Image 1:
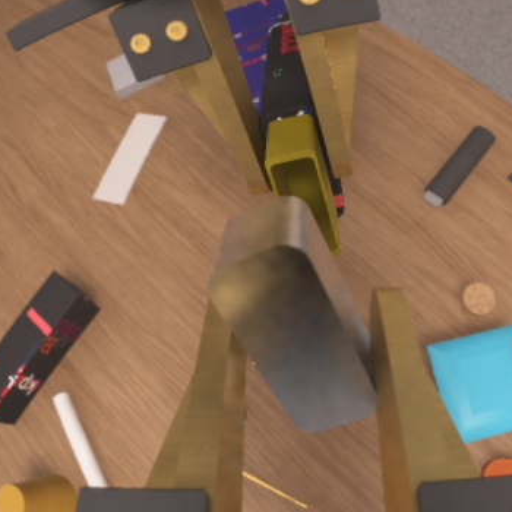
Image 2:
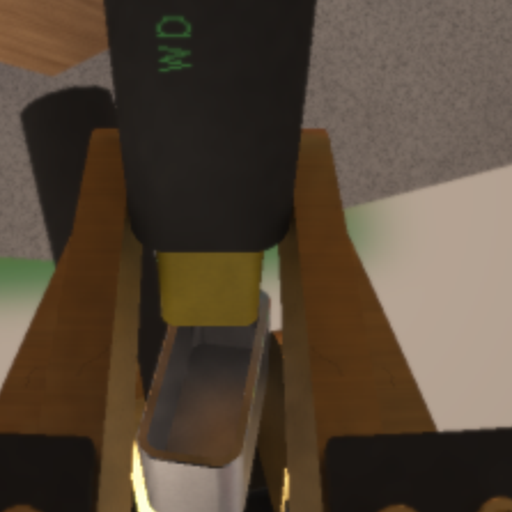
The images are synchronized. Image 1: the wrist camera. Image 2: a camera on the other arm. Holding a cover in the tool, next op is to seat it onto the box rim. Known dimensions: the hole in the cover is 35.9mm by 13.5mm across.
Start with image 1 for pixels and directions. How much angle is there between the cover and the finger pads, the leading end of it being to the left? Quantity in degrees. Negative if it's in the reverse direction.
-1
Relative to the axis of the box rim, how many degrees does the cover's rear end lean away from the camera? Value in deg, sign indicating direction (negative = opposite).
-13
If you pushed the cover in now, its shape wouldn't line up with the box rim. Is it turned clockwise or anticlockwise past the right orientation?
It's turned anticlockwise past it.
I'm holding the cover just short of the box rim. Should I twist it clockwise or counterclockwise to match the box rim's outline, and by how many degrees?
Clockwise, 10 degrees.
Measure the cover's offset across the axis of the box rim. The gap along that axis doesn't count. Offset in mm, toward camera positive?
6 mm
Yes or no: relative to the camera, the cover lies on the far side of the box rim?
No
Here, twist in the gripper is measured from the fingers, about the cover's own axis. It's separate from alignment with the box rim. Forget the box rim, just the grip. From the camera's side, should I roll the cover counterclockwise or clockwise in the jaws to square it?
clockwise
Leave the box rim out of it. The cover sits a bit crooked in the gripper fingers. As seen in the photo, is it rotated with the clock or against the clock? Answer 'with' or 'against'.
against
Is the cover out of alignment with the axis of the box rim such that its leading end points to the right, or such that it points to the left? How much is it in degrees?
1° right
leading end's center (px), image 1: (301, 290)
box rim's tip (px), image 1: (305, 210)
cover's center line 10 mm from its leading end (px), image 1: (301, 320)
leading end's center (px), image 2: (208, 364)
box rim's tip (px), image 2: (210, 215)
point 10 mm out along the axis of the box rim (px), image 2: (210, 256)
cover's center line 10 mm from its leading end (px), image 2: (210, 400)
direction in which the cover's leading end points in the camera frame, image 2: [-0.03, -0.78, -0.62]
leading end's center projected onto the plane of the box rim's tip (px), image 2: (207, 250)
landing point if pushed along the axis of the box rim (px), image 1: (299, 192)
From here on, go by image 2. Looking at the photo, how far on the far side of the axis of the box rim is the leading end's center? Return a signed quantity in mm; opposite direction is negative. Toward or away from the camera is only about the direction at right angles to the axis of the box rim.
-6
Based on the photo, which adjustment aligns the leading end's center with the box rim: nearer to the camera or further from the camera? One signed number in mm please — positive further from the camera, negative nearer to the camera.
6
